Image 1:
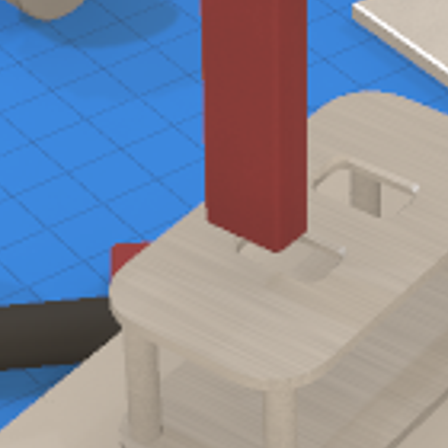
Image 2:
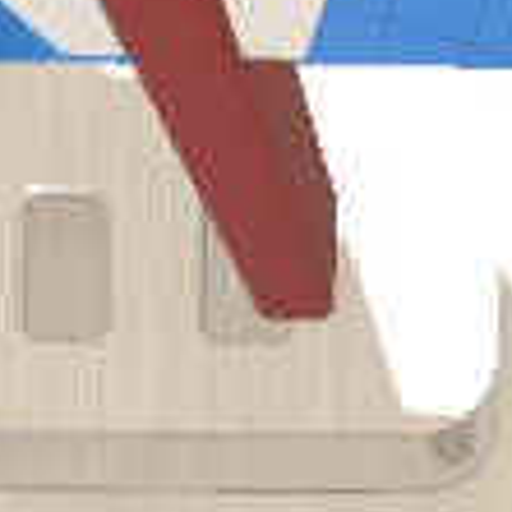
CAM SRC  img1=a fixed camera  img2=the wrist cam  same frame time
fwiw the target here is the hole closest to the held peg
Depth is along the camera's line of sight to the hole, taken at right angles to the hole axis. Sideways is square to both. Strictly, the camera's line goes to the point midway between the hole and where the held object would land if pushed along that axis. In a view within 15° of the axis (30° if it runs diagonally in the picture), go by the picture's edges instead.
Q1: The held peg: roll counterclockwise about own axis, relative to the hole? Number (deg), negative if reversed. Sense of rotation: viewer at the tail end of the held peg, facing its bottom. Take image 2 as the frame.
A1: -1
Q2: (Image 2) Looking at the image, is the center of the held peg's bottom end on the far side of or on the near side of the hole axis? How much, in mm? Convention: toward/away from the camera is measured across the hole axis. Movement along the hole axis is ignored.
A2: 3 mm to the near side
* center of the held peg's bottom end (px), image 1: [256, 228]
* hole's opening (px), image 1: [289, 249]
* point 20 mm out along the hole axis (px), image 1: [286, 139]
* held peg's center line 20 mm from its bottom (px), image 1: [255, 114]
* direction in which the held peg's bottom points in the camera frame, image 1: [0.00, 0.81, 0.58]
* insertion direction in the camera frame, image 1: [0.02, 0.80, 0.60]
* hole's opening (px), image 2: [244, 265]
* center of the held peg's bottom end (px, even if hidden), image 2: [297, 252]
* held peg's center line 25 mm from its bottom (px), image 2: [257, 153]
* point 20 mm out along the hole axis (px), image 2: [214, 193]
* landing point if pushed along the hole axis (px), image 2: [304, 276]
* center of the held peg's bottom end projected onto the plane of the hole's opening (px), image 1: [257, 268]
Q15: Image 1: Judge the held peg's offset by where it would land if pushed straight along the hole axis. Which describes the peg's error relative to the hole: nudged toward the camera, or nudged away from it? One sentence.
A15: It's nudged toward the camera.
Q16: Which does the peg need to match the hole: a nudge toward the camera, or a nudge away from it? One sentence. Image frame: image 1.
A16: It needs a nudge away from the camera.
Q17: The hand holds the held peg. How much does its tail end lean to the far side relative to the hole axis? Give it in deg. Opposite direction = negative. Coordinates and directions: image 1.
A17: 1
